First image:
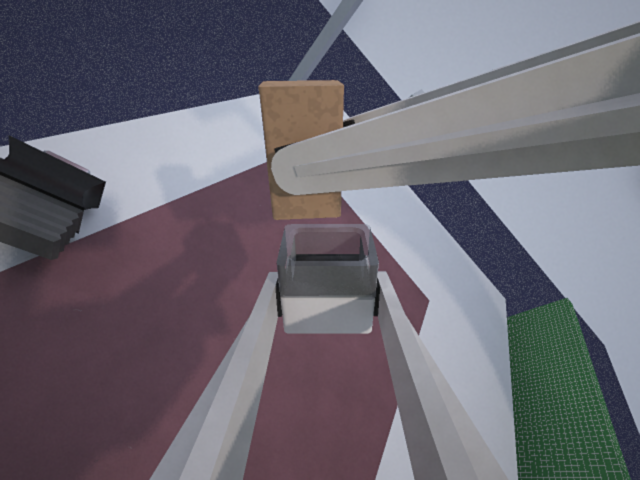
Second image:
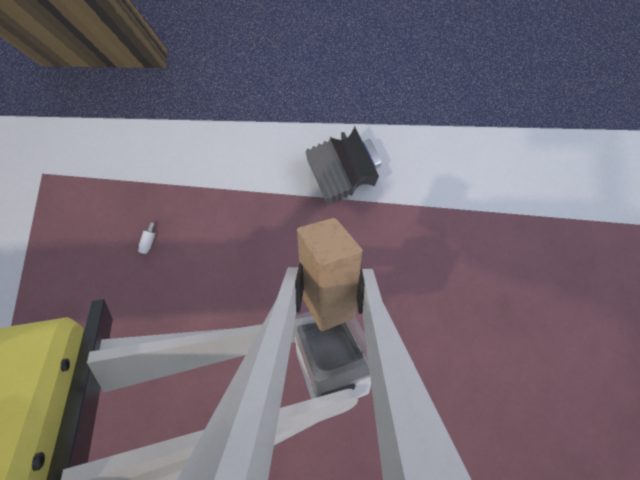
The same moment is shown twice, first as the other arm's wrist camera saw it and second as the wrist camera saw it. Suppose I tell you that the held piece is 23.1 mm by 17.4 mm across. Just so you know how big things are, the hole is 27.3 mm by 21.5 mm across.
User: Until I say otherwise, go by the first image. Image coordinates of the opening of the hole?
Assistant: (327, 242)
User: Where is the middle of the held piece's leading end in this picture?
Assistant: (306, 207)
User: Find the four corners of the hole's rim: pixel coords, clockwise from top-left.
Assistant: (294, 229), (360, 228), (366, 258), (289, 258)
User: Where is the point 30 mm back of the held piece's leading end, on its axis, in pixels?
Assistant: (302, 118)
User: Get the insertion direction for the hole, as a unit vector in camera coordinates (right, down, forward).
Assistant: [0.01, 0.85, 0.53]
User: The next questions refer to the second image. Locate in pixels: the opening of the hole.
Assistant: (332, 336)
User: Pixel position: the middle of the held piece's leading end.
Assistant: (327, 305)
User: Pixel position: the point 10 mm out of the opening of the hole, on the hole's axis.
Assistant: (333, 324)
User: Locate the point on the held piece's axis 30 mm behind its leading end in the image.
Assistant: (328, 257)
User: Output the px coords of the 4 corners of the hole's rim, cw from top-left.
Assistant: (302, 320), (342, 308), (366, 354), (321, 370)
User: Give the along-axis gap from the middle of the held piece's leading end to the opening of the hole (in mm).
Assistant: 15.0 mm
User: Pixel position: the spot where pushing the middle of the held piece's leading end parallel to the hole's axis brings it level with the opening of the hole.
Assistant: (327, 324)
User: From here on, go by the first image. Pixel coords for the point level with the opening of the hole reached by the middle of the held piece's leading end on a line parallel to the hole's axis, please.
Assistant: (308, 242)
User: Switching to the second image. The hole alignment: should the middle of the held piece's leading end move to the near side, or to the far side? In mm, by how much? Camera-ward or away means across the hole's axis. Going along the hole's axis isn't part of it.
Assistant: Near side, 6.9 mm
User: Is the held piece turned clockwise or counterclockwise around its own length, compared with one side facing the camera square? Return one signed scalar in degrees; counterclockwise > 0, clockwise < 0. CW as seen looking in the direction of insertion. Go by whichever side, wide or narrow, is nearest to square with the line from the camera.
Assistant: 26
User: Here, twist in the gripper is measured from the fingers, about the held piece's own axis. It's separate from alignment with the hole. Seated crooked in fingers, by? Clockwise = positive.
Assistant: -27°
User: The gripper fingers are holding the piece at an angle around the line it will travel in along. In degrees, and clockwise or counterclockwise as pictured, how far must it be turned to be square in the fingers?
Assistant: 27 degrees, clockwise
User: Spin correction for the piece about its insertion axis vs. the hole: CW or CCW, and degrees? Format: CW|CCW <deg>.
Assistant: CW 5
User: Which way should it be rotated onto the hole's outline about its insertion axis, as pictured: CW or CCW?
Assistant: CW
